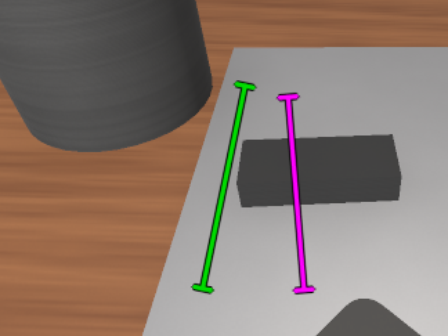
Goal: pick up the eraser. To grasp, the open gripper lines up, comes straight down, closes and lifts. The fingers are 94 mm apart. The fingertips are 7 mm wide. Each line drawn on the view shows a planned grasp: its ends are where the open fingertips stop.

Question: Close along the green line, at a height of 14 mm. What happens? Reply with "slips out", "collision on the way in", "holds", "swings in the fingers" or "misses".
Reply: misses
